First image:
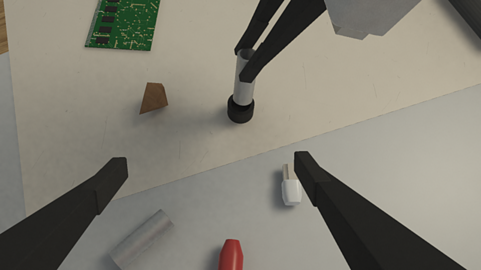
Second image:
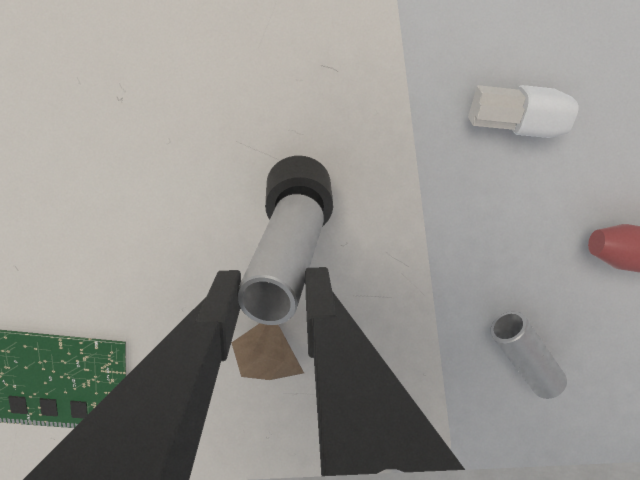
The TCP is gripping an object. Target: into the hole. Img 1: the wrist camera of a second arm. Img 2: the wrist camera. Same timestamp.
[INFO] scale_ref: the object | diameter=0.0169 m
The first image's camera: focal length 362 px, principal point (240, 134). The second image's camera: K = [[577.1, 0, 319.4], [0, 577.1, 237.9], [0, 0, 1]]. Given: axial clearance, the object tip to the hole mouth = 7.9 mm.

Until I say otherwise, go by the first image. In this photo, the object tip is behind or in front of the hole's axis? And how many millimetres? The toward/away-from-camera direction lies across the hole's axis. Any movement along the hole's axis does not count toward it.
behind, 0.4 mm
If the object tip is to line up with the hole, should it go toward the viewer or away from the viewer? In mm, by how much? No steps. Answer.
toward, 0.4 mm
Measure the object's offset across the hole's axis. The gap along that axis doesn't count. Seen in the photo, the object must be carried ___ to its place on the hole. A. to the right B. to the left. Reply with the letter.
B
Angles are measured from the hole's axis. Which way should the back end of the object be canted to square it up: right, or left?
It should be canted left.
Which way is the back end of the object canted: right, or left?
It's canted right.
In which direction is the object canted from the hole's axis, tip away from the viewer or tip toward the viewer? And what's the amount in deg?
toward, 12 degrees
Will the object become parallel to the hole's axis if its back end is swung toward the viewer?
yes
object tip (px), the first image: (242, 98)
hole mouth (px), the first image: (241, 103)
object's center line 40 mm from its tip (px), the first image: (247, 62)
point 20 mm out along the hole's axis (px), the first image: (241, 90)
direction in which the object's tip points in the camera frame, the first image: [-0.09, 0.62, 0.78]
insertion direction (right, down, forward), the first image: [-0.04, 0.44, 0.90]
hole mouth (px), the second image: (299, 206)
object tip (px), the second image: (299, 216)
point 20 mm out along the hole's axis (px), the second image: (300, 240)
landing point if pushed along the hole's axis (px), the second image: (298, 204)
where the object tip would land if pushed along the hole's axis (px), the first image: (242, 103)
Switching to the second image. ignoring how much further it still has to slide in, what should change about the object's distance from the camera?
make it farther
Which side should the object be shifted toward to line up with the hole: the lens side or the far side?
the far side
